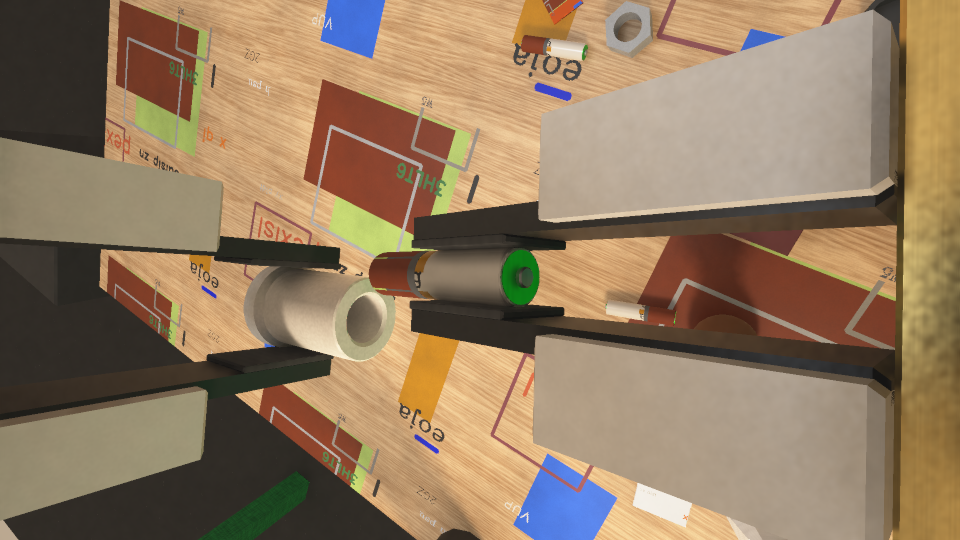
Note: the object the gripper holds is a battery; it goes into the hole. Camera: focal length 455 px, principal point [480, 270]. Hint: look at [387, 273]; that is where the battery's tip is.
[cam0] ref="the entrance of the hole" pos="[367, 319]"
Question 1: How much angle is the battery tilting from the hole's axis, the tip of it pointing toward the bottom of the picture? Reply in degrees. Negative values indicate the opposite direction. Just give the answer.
1
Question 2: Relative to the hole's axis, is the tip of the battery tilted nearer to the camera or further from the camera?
Further
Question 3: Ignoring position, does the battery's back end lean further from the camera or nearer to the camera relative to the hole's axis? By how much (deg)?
Nearer, 16°
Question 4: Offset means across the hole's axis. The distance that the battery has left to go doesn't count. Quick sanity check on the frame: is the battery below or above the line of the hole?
Above
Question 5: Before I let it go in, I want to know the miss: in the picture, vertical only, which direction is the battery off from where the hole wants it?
Up
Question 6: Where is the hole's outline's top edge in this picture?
[371, 295]
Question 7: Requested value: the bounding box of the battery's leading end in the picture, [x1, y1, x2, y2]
[368, 253, 404, 294]
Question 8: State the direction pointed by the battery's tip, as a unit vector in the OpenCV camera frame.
[-0.68, -0.01, 0.74]
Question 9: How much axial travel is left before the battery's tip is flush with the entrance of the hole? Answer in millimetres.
5.7 mm
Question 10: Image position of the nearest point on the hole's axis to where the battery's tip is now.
[384, 322]
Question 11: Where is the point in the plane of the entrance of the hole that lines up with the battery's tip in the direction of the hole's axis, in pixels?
[370, 271]
